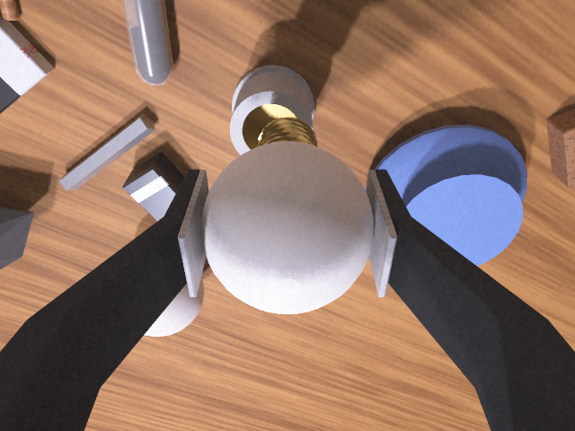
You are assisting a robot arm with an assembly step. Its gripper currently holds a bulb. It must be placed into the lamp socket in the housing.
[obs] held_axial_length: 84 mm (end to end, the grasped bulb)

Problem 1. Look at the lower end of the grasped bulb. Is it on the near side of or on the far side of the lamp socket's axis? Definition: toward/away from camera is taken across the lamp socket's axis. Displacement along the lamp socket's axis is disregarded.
near side
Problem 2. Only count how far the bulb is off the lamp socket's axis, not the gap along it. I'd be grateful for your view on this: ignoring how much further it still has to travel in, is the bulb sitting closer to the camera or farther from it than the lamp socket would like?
closer
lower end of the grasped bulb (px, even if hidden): (287, 144)
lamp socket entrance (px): (271, 132)
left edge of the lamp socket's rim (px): (242, 131)
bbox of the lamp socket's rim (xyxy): [242, 104, 300, 158]
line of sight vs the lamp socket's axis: 25°
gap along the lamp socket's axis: 16 mm
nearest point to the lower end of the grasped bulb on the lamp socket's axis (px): (270, 147)
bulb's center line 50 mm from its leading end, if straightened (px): (287, 212)
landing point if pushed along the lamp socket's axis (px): (287, 128)
